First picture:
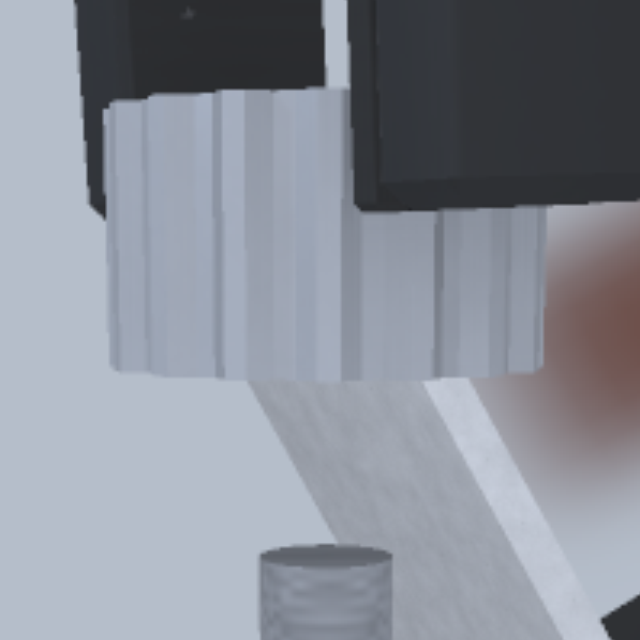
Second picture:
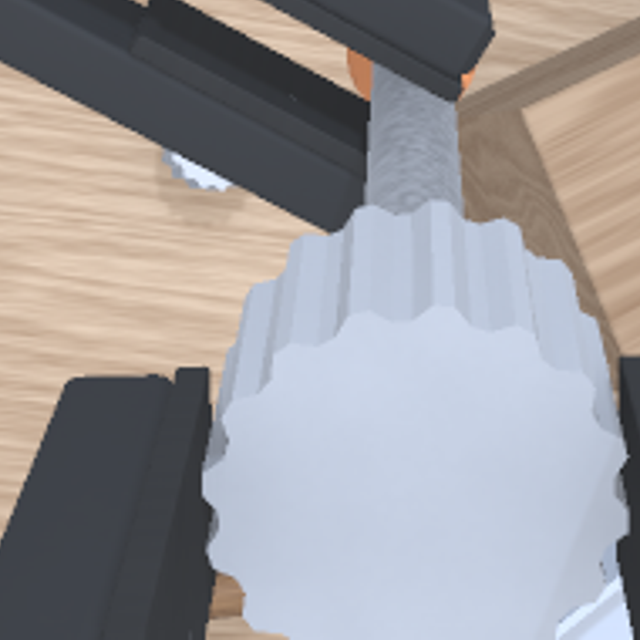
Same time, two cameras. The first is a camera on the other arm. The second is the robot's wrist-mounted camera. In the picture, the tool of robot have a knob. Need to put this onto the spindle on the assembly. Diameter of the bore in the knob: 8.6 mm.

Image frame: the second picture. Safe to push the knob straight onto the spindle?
Yes. It's lined up and straight, so push it straight on.
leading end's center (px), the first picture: x=326, y=366
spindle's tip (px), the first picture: x=326, y=555
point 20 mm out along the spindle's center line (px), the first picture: x=326, y=225
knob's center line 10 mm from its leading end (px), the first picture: x=326, y=197
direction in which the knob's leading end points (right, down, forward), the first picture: [0.00, 0.98, 0.19]
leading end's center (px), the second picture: x=415, y=376
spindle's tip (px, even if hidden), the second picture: x=415, y=296
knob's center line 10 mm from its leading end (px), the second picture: x=416, y=457
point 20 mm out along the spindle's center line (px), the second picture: x=416, y=442
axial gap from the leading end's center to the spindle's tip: 11.7 mm
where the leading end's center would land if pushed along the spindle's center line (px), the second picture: x=414, y=296
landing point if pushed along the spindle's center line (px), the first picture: x=326, y=555
